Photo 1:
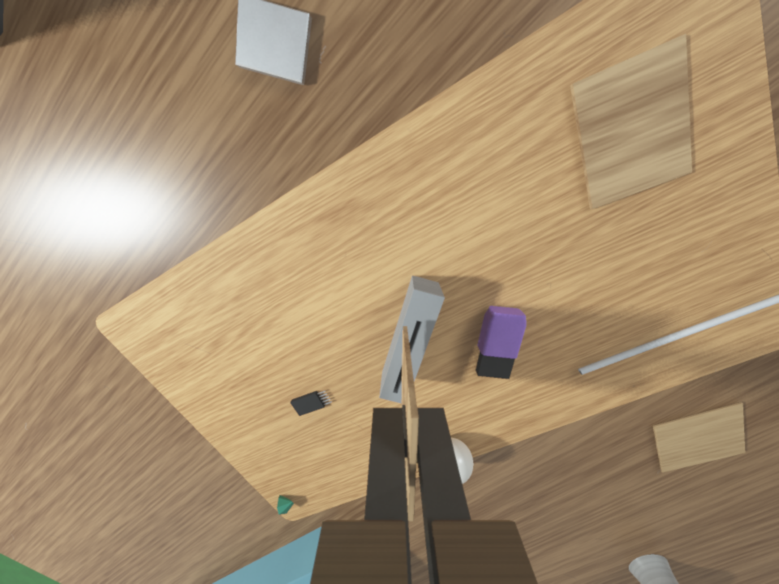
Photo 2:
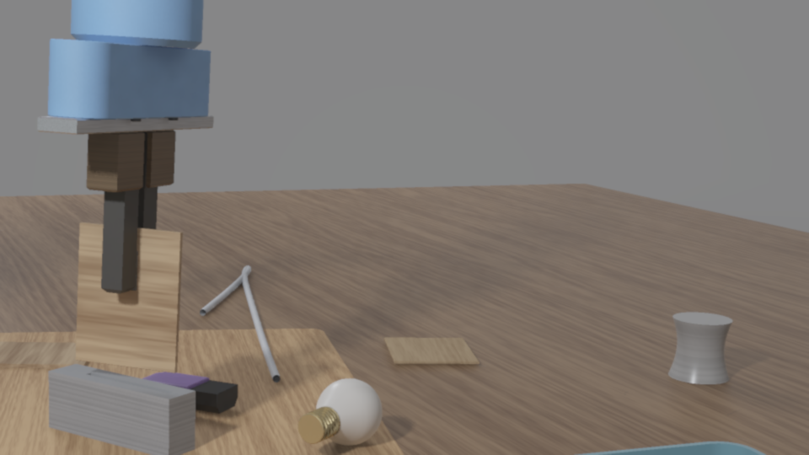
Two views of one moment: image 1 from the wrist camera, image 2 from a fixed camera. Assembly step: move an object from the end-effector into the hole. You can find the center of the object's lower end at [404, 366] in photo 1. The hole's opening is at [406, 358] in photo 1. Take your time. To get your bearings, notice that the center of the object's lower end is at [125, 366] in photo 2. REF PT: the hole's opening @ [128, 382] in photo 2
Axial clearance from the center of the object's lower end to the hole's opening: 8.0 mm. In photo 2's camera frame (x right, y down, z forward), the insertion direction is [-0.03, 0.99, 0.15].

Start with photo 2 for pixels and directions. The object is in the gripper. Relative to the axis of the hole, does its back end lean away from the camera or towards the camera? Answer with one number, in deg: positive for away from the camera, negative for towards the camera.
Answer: 1.7

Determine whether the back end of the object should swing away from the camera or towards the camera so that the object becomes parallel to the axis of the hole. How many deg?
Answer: towards, 1.7°

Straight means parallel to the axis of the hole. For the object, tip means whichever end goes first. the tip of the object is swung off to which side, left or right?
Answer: left

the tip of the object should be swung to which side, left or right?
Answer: right

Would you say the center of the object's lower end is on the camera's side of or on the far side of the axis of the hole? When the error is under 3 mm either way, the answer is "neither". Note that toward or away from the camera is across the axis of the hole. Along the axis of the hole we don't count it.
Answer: neither

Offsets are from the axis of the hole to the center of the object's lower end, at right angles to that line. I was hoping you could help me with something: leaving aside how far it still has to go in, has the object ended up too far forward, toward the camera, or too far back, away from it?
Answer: forward

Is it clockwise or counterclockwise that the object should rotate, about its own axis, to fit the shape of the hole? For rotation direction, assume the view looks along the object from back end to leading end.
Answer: clockwise

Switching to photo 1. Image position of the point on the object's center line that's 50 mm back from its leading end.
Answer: [410, 444]

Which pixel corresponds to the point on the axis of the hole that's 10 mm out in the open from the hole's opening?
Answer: [407, 369]

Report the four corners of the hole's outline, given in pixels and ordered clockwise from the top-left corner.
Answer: [416, 320], [422, 321], [397, 393], [392, 392]

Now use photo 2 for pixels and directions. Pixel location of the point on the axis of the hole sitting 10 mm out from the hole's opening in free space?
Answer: [128, 360]

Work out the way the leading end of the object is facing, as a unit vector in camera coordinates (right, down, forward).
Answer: [-0.06, 0.99, 0.11]

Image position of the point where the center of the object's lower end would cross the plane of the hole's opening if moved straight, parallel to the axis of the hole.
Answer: [125, 383]

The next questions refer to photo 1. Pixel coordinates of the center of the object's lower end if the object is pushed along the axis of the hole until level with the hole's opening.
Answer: [404, 358]
